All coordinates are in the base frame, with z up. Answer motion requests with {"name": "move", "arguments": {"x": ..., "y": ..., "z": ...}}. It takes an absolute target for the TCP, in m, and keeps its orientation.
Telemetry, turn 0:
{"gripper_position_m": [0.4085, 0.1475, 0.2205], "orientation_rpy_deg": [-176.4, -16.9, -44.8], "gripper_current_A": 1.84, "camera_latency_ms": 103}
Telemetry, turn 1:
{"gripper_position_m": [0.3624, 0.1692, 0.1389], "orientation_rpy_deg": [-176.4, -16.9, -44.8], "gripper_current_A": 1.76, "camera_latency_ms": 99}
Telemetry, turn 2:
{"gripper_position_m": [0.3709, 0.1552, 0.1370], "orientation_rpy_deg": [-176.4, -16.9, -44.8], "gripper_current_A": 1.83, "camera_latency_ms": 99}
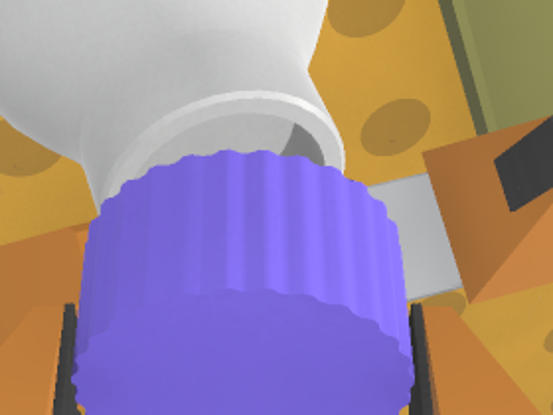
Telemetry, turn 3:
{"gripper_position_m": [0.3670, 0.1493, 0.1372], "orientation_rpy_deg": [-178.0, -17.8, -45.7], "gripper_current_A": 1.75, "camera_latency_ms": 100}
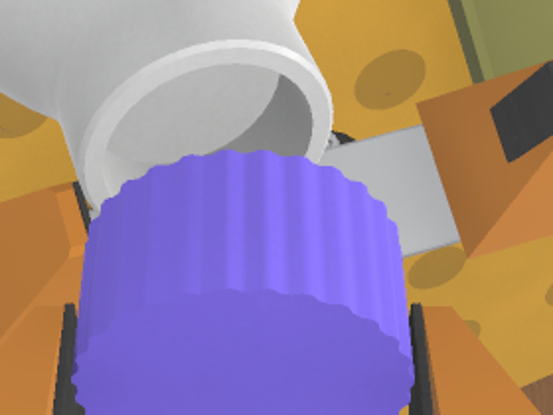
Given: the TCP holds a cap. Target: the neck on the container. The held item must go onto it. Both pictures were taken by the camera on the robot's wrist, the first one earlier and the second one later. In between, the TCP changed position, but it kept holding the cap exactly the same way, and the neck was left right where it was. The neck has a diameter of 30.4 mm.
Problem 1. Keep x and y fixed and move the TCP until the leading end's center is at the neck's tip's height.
{"name": "move", "arguments": {"x": 0.3670, "y": 0.1493, "z": 0.1255}}
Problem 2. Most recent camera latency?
100 ms
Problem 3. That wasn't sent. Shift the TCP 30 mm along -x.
{"name": "move", "arguments": {"x": 0.3370, "y": 0.1493, "z": 0.1372}}
